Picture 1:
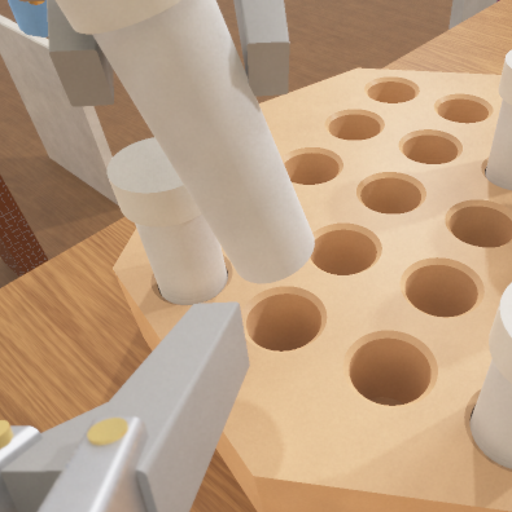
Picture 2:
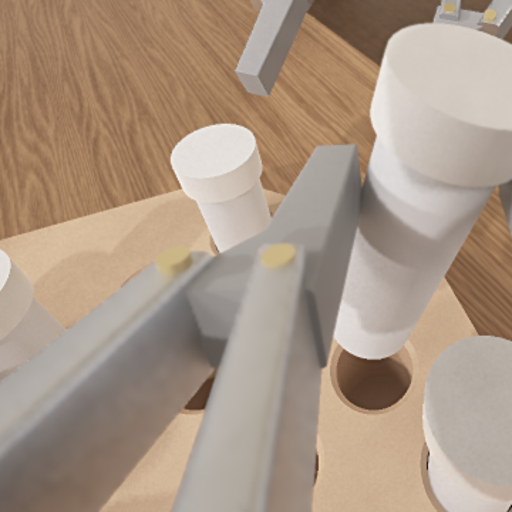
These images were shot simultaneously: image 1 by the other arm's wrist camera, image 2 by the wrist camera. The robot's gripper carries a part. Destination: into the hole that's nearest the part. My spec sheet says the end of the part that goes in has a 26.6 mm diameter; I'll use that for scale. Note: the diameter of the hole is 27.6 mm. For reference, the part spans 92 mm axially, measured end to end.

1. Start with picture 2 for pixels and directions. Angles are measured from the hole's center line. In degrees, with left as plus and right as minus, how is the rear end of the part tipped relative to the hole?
-14.4°
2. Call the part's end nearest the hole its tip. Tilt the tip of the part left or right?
Right
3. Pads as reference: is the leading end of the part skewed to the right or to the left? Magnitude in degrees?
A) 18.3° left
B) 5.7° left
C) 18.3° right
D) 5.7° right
A
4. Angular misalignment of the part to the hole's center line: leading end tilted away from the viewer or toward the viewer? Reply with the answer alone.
away
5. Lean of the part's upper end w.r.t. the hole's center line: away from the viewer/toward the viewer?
toward
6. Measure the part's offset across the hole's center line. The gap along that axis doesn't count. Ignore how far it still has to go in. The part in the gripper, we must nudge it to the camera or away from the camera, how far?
To the camera, 0.9 mm.
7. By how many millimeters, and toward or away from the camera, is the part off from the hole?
0.9 mm away from the camera.
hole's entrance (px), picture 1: (283, 317)
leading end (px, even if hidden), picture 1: (275, 253)
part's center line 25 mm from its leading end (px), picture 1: (244, 192)
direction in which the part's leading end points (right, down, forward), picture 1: [0.27, 0.60, 0.75]
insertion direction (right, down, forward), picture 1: [0.02, 0.66, 0.75]
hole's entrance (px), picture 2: (374, 366)
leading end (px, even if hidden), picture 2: (369, 317)
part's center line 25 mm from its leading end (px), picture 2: (387, 273)
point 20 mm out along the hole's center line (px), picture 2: (371, 339)
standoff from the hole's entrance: 32.4 mm
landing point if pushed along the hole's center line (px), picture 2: (374, 363)
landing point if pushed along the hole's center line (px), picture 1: (283, 319)
